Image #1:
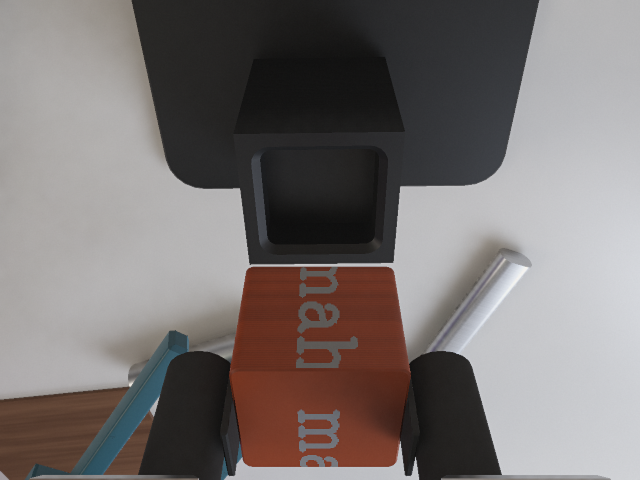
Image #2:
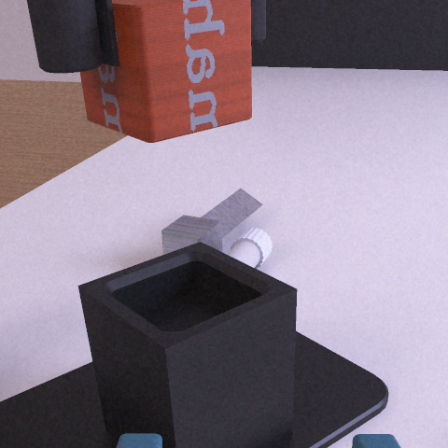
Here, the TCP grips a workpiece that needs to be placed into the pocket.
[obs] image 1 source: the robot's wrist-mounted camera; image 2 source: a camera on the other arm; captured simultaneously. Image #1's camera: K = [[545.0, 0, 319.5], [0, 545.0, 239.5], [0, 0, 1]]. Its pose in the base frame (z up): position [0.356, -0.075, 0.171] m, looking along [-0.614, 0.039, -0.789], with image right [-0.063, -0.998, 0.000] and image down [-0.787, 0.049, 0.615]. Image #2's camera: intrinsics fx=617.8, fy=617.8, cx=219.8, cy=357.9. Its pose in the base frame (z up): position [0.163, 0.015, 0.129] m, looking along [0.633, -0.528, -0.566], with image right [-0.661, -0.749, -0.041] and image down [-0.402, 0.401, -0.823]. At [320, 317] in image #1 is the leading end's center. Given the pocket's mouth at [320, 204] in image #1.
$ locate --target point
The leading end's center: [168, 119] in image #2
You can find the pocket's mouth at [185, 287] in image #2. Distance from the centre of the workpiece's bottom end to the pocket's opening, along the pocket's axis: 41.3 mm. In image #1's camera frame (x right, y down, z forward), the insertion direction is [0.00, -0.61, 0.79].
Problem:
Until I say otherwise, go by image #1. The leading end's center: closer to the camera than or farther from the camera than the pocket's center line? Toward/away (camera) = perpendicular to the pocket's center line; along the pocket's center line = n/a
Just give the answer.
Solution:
closer
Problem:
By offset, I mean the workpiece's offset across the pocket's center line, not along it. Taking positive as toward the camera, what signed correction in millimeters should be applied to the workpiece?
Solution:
-1 mm
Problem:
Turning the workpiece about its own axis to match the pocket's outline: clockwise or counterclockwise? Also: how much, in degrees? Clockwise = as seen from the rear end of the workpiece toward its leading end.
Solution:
counterclockwise, 0.9 deg
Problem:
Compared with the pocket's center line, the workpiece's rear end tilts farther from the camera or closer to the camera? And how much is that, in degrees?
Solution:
0.0 deg
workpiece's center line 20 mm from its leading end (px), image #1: [319, 404]
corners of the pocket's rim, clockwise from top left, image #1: [258, 154], [380, 152], [374, 248], [267, 249]
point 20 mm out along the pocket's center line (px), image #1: [320, 253]
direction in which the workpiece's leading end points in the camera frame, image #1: [0.00, -0.62, 0.79]
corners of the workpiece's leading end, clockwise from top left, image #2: [84, 120], [183, 99], [255, 118], [149, 144]
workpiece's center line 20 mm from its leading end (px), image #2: [159, 16]
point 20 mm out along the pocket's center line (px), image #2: [179, 213]
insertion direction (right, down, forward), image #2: [0.04, 0.82, 0.57]
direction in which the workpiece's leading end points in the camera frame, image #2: [0.04, 0.82, 0.57]
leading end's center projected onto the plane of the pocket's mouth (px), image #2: [182, 285]
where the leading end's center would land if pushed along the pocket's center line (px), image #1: [320, 200]
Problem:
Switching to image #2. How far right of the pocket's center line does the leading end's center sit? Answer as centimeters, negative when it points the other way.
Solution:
-0.1
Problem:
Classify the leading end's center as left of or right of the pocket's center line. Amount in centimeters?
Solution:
left, 0.1 cm
